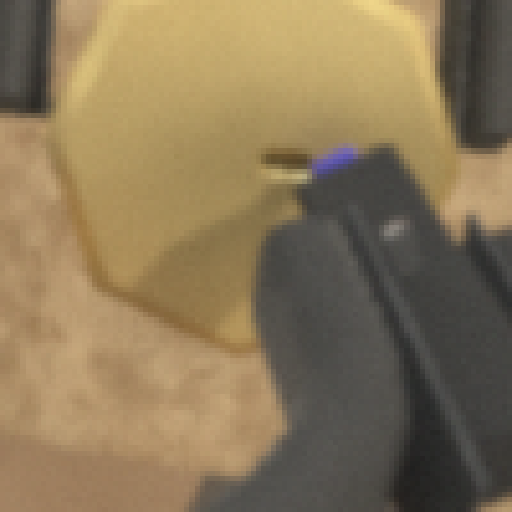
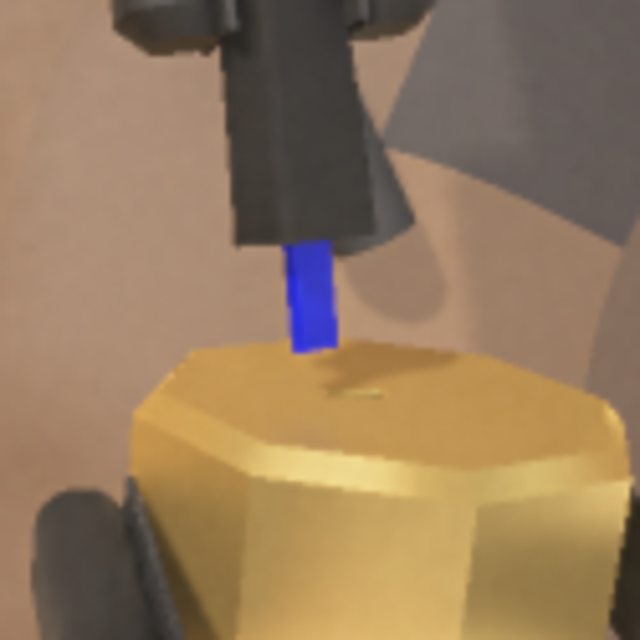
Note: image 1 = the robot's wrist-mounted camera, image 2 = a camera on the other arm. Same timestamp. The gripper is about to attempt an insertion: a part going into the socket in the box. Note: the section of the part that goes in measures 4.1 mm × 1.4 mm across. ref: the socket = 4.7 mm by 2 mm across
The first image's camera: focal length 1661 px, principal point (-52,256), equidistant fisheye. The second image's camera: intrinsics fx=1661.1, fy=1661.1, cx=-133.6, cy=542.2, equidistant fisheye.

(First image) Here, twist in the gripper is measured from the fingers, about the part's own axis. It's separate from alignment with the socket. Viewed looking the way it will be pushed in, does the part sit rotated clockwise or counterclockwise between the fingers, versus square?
counterclockwise
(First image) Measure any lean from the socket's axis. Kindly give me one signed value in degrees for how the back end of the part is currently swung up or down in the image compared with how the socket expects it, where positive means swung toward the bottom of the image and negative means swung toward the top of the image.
+9°
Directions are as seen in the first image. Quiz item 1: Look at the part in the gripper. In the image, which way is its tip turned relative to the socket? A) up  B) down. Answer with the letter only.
A
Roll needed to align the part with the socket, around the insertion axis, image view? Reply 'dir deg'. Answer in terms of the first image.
cw 29
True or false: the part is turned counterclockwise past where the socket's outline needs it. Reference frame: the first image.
True
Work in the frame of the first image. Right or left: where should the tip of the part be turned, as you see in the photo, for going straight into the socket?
right
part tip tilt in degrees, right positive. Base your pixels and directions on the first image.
-6
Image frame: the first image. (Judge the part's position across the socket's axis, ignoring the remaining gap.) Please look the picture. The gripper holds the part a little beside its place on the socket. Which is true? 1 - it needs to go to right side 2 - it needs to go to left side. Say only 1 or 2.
2
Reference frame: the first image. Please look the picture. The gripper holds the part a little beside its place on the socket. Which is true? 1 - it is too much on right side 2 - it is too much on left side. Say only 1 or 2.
1
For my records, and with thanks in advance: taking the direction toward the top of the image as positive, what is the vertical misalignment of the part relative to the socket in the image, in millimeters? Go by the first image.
+0.8 mm
